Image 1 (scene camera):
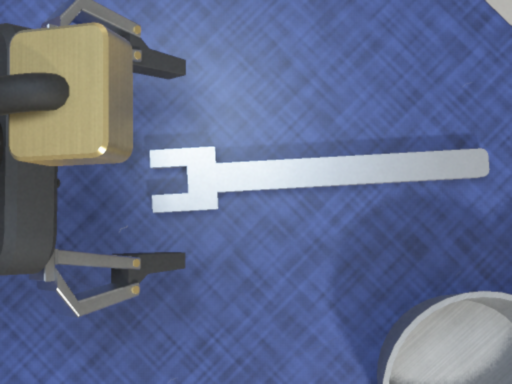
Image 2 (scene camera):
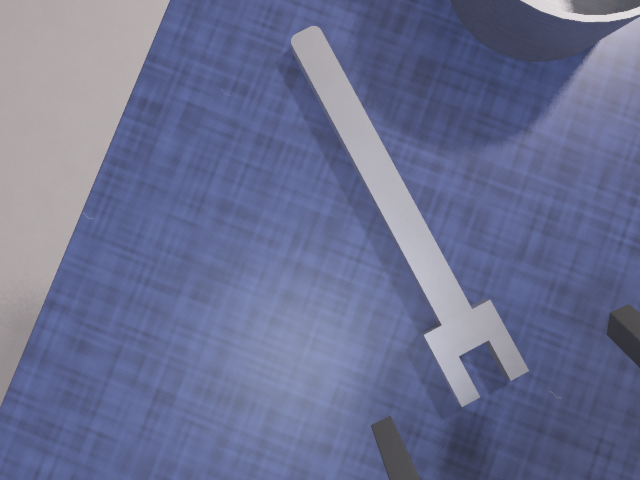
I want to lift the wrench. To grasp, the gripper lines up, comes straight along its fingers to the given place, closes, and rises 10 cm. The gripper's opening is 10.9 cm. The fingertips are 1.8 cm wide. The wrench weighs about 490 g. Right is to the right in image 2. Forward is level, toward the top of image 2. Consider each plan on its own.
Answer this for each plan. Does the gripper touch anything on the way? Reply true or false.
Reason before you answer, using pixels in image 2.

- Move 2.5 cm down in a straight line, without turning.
Path of the gripper's tip: (502, 374) to (484, 364)
Height above the table: 6.7 cm to 4.2 cm
Nothing is in the way.
Answer: false

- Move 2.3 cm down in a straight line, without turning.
Path of the gripper's tip: (502, 374) to (485, 364)
Height above the table: 6.7 cm to 4.4 cm
Nothing is in the way.
Answer: false

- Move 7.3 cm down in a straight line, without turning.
Path of the gripper's tip: (502, 374) to (457, 350)
Height above the table: 6.7 cm to -0.6 cm
After 6.1 cm, a finger hits the table at (561, 316).
Answer: true
